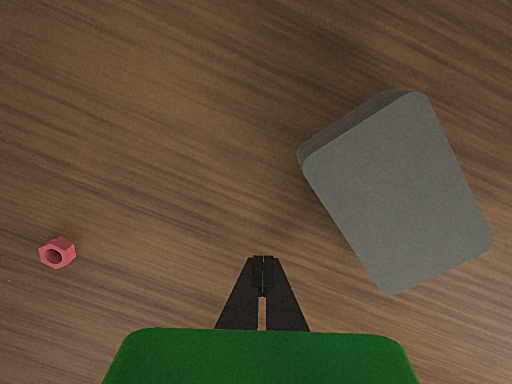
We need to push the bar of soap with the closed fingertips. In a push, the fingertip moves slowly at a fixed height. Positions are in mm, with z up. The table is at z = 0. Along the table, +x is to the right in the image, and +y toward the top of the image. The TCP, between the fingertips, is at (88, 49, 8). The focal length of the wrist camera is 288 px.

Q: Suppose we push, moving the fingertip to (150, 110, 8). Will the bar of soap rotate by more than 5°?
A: Yes
